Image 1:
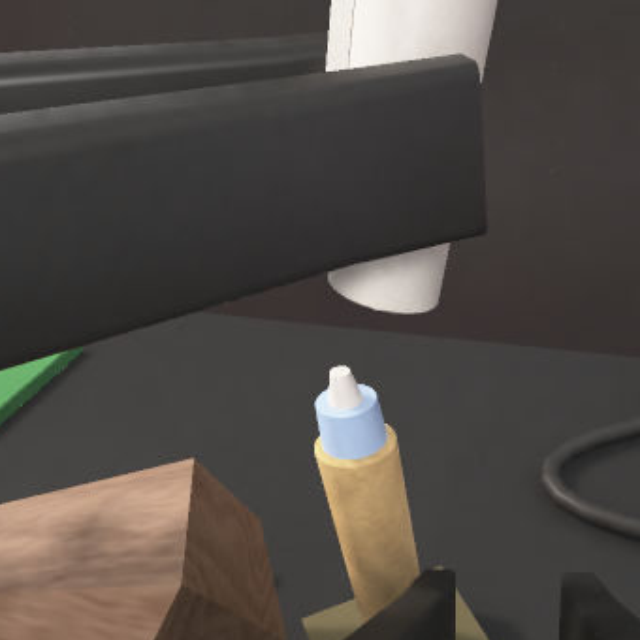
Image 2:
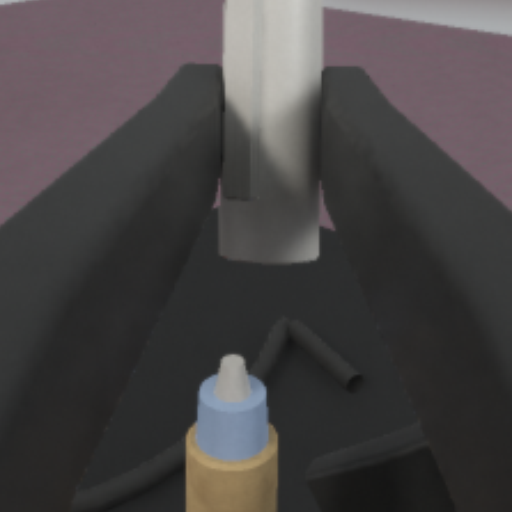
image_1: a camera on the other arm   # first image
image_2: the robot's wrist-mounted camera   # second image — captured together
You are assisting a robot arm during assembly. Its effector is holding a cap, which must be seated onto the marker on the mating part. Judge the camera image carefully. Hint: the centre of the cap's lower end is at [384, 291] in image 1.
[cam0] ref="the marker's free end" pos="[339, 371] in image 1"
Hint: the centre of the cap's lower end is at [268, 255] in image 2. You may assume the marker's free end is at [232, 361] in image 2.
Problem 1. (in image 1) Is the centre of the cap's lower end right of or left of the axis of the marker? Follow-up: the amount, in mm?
8.5 mm right
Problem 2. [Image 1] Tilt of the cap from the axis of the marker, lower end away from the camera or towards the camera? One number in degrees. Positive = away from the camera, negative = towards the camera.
-2
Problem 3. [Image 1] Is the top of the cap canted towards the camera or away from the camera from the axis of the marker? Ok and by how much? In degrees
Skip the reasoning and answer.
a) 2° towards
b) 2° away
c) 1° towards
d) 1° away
b
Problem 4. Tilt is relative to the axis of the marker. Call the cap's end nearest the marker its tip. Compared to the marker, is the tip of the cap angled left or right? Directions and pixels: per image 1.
Left.
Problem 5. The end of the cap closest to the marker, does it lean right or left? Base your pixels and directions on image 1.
It leans left.
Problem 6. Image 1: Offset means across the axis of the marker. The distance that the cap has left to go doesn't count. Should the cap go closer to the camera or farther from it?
Farther
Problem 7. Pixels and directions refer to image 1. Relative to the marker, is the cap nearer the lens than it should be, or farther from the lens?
Nearer
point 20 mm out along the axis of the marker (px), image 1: [309, 237]
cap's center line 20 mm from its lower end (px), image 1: [408, 126]
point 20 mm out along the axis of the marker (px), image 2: [233, 235]
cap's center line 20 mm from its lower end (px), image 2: [271, 123]
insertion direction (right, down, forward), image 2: [-0.01, 0.97, 0.24]
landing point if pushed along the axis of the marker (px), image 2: [267, 332]
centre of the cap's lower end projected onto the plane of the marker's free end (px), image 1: [397, 375]
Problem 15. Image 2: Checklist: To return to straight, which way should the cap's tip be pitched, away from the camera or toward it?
The tip should be pitched 18° away from the camera.
